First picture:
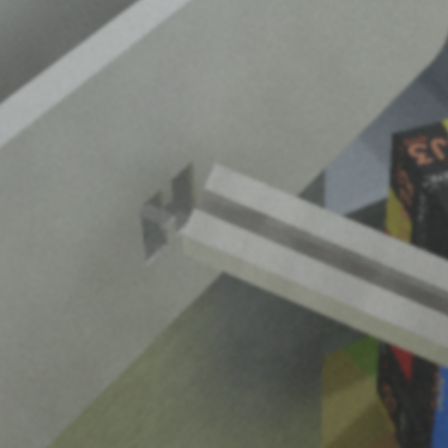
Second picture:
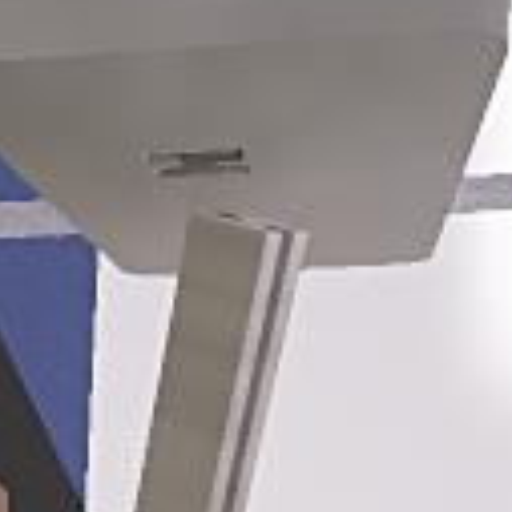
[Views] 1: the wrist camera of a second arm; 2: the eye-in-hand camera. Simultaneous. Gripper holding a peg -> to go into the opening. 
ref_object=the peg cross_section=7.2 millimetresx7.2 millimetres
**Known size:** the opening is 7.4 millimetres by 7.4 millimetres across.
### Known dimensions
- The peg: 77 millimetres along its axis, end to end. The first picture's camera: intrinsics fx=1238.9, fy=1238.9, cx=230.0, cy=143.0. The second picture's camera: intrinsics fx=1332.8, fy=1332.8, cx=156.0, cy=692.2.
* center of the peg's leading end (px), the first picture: (199, 209)
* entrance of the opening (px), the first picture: (169, 213)
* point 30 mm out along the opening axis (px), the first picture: (439, 354)
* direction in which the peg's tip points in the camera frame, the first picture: [-0.92, -0.38, 0.11]
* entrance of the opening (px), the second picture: (197, 164)
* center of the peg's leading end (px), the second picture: (250, 221)
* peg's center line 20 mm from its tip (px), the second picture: (201, 456)
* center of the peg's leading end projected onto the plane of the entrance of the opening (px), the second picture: (249, 157)
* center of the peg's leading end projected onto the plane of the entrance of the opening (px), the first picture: (157, 188)

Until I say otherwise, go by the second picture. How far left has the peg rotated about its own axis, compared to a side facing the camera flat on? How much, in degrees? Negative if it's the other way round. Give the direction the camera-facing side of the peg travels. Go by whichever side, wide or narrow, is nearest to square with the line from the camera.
28

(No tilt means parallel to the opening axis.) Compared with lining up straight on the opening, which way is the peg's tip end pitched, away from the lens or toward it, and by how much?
Toward the lens, 18°

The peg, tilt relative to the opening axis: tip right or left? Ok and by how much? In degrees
right, 13 deg

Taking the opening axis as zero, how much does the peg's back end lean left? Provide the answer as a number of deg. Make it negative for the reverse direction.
13

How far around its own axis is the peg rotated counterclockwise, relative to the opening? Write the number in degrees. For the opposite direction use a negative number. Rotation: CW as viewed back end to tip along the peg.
23

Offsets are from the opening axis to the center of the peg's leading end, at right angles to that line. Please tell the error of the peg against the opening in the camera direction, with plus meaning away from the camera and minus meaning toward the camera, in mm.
-2 mm

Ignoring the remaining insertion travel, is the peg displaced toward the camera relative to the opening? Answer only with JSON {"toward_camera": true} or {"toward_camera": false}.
{"toward_camera": true}

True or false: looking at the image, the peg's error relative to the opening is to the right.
True

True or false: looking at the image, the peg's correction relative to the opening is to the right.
False

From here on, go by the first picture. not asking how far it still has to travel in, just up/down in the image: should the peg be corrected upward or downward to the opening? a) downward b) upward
a

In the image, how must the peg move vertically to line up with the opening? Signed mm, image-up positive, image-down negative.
-2 mm
